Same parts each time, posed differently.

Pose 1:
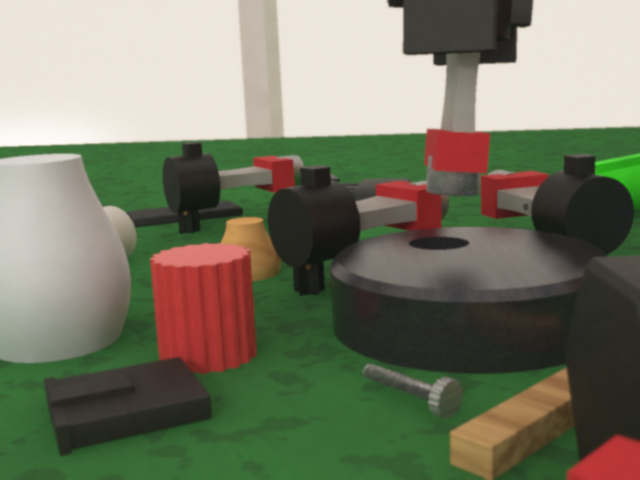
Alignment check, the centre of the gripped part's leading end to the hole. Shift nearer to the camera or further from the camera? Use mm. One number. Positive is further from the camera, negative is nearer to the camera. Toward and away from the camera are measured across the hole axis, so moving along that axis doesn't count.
-5.3
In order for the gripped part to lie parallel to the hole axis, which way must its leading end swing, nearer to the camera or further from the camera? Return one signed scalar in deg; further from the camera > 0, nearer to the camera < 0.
3
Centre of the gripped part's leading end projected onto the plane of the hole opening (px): (452, 238)

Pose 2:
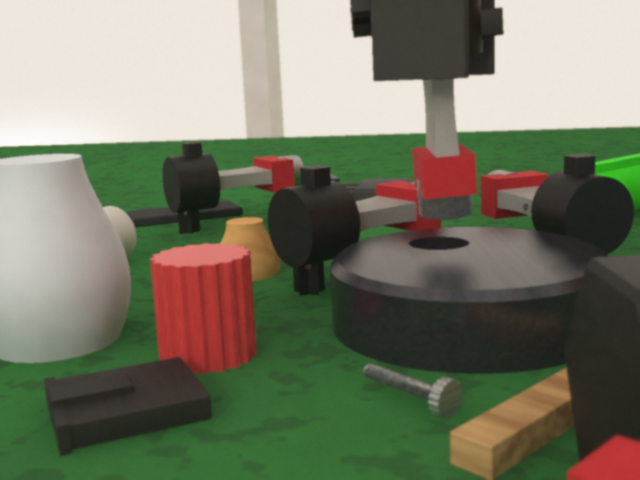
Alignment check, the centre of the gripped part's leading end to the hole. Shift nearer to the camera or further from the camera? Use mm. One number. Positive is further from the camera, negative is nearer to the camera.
0.1
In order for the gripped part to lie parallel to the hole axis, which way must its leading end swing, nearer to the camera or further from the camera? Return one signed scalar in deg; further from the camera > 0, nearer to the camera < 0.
-3
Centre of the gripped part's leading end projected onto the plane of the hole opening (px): (446, 243)
